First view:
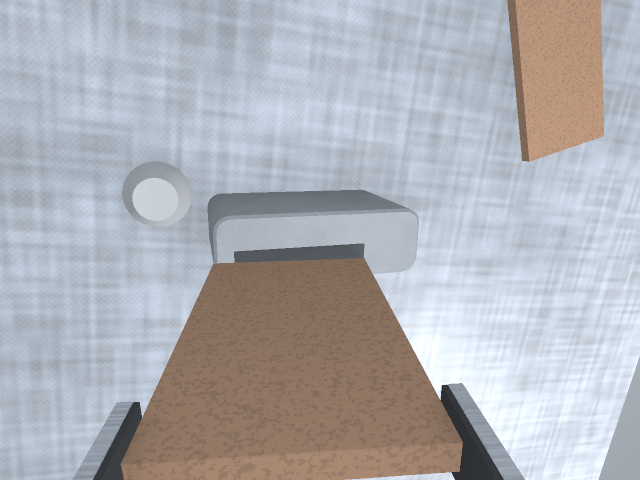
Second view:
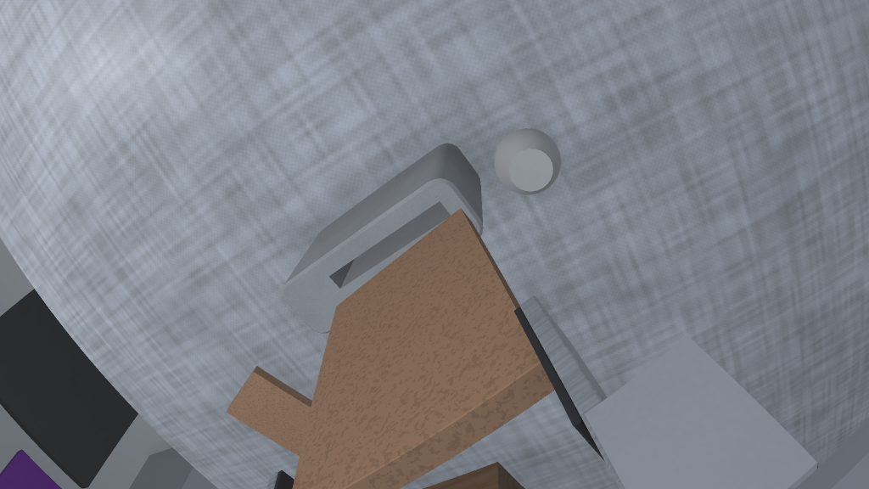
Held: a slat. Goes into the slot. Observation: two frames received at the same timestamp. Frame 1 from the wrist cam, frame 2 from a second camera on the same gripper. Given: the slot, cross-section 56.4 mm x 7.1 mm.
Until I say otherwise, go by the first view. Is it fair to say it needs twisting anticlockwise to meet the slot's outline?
No

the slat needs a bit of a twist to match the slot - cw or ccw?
cw

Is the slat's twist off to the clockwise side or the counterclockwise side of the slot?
counterclockwise

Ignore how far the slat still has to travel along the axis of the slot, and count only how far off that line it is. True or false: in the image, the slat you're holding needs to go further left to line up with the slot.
False

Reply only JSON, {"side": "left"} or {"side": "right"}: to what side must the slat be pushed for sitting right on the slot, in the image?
{"side": "right"}

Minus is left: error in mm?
-9.7 mm

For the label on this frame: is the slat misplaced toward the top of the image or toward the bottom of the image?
Top

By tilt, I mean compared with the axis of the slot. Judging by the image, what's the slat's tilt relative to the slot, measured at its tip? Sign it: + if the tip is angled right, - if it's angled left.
12°

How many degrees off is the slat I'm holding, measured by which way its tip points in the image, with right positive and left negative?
12°

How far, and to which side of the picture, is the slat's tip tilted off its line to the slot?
12° to the right
